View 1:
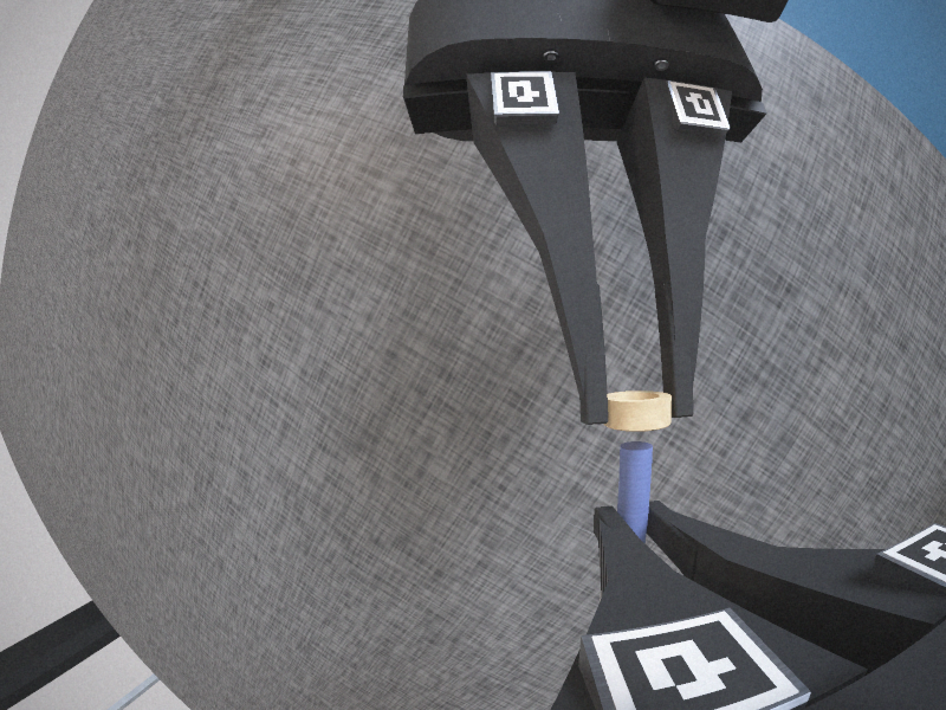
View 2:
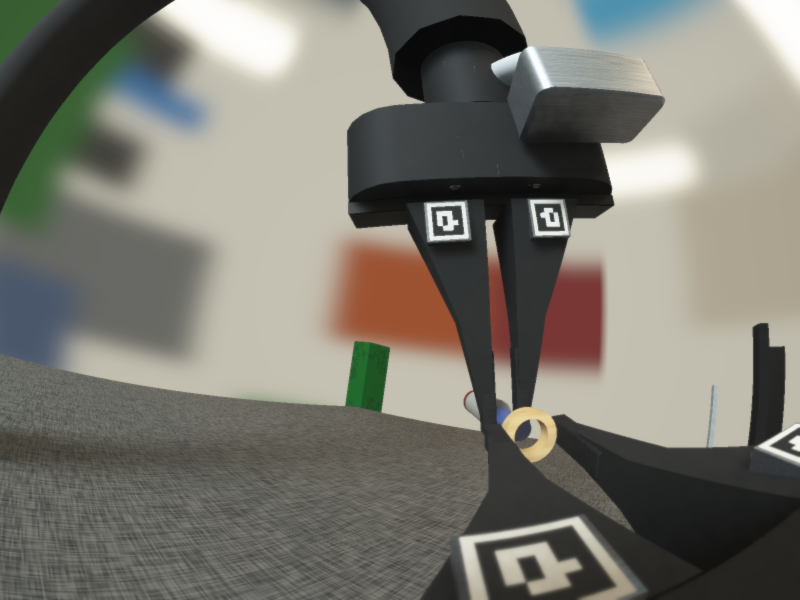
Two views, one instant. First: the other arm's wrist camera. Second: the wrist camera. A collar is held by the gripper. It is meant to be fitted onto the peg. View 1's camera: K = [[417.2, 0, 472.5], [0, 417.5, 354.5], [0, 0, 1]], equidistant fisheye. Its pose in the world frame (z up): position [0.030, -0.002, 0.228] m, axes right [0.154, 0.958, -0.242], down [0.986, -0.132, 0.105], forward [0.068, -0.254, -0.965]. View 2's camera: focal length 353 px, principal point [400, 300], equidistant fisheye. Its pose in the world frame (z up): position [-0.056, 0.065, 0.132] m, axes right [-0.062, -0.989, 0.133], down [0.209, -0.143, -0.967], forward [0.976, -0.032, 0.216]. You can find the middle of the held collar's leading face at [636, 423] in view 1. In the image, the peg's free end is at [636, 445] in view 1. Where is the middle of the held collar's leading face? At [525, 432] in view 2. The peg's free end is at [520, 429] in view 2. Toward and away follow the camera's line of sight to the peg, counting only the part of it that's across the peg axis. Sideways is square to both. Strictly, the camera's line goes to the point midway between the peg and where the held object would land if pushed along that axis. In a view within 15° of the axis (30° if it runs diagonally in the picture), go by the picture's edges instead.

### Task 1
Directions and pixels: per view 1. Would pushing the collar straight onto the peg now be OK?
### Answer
Yes. It's lined up and straight, so push it straight on.
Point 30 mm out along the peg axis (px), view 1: [636, 335]
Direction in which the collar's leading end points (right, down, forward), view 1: [0.05, 1.00, 0.05]
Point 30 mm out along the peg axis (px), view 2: [548, 446]
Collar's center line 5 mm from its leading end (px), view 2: [529, 435]
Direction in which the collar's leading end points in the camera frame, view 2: [0.04, 0.18, 0.98]
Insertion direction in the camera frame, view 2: [0.04, 0.18, 0.98]
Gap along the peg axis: 6 mm
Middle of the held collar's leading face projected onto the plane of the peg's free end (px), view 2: [520, 429]
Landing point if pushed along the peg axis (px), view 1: [636, 445]
